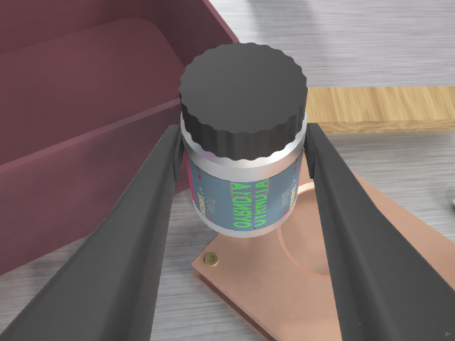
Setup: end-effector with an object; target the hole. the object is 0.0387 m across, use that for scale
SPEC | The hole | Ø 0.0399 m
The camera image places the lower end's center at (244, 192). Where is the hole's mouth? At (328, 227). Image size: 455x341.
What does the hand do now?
Tilt the object's top 6 degrees right and 3 degrees toward the camera, pivoting on its lower end. Shift the object 35.4 mm right and 12.0 mm away from the camera. Then push it straight in.
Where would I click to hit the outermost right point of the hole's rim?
(373, 243)
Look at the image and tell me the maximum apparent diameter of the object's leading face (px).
93 px
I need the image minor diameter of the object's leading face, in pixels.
80 px
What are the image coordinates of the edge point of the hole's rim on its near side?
(316, 271)
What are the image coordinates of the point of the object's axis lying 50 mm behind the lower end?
(243, 101)
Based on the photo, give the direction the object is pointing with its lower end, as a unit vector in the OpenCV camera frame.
[-0.03, 0.68, 0.73]
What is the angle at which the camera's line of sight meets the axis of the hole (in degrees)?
27 degrees
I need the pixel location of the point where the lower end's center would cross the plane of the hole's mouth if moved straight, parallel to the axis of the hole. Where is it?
(239, 223)
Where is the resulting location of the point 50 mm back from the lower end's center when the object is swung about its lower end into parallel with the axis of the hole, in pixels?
(257, 111)
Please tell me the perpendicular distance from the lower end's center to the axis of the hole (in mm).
37.3 mm
